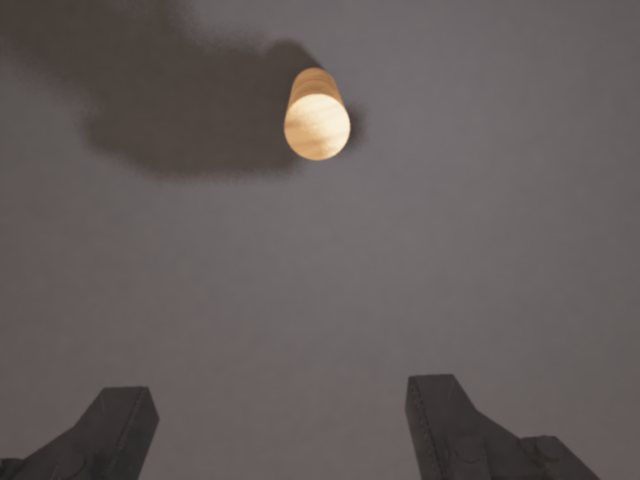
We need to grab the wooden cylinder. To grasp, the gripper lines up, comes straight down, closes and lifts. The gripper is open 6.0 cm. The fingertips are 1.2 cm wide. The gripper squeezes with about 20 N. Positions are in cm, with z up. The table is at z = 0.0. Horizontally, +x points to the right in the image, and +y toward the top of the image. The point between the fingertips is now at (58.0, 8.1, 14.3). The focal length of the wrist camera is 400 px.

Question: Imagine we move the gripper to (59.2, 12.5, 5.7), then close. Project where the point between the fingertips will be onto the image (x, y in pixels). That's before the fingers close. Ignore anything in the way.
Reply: (322, 123)

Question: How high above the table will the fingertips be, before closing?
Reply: 5.7 cm

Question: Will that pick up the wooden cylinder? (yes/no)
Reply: yes

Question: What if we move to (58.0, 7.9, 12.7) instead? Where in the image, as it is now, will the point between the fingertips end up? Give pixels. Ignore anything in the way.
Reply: (284, 353)

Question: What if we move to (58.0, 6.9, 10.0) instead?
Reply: (289, 316)

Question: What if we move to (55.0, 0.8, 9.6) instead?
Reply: (227, 421)
